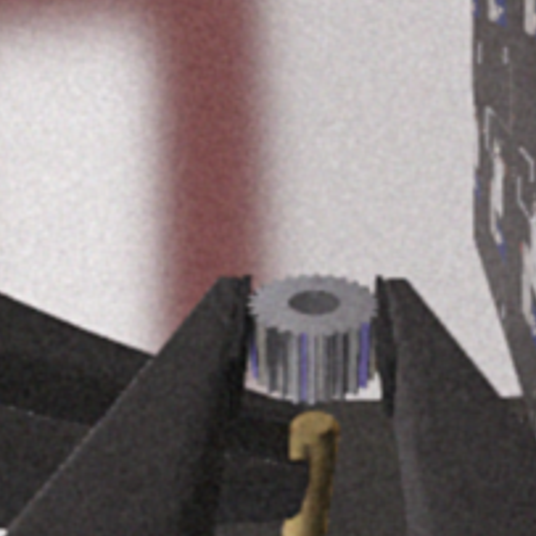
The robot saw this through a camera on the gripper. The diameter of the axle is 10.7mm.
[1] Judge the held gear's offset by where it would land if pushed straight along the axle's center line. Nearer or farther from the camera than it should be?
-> farther

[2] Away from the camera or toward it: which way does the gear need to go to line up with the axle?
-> toward

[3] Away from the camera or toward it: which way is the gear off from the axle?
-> away

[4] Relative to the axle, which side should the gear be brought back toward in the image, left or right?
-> Right

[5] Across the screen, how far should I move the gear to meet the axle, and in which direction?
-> 1.7 mm to the right

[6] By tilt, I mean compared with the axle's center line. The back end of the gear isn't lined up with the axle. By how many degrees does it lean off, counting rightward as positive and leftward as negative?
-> -4°

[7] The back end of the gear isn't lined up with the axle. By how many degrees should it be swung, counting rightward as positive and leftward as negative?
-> +4°

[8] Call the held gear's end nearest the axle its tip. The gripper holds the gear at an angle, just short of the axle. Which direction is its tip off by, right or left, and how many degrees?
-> Right, 4 degrees

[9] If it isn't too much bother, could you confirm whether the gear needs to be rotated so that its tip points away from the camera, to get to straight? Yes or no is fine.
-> Yes

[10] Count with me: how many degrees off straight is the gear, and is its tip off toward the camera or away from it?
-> 7 degrees, toward the camera.
